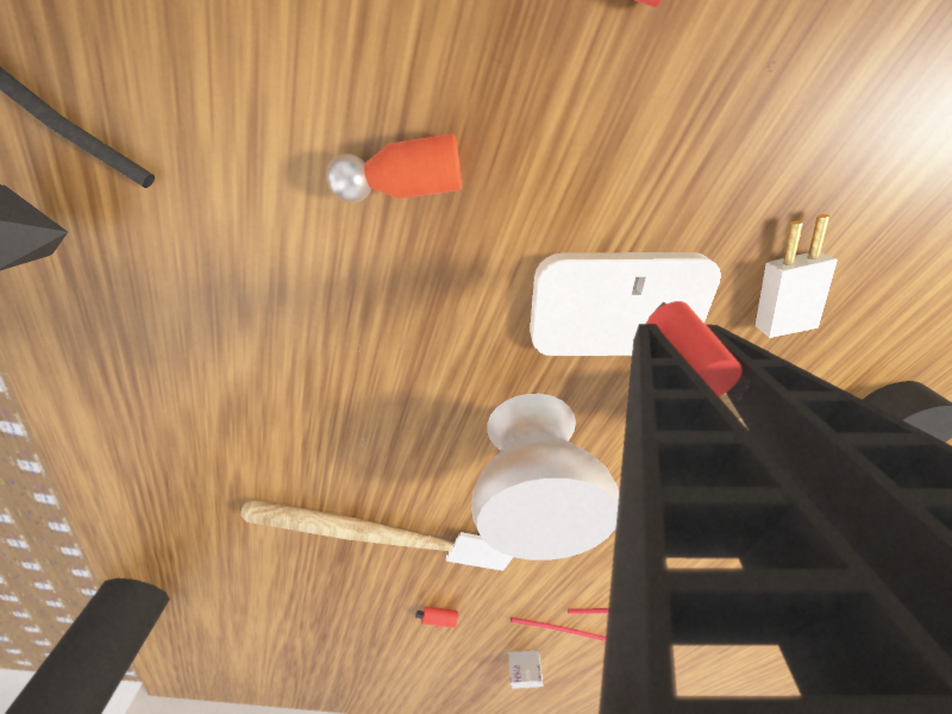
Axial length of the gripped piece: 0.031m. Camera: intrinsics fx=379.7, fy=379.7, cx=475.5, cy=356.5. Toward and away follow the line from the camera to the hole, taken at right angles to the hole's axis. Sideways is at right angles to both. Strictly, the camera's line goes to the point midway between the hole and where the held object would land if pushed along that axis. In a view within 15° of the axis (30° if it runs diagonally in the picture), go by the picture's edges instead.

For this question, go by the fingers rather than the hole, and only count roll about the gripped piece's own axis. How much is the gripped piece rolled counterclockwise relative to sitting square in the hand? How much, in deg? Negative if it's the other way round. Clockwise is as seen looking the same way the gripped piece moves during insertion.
-26
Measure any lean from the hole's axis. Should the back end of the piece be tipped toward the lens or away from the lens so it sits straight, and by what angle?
Toward the lens, 3°
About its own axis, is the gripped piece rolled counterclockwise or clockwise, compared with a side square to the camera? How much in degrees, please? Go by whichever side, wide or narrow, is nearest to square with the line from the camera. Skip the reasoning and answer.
Counterclockwise, 20°
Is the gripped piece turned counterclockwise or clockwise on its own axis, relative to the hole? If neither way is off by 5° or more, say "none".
Clockwise
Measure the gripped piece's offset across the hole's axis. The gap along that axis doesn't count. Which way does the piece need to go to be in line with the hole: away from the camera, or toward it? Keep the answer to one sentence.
It needs to go away from the camera.
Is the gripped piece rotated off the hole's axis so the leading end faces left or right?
Right
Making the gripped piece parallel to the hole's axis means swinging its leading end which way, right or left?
Left
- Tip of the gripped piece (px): (658, 311)
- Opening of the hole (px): (638, 286)
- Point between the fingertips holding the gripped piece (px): (674, 332)
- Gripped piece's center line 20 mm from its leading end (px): (689, 353)
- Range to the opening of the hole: 14.9 cm
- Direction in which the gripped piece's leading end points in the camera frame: [-0.01, -0.62, 0.78]
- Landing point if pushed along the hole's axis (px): (628, 275)
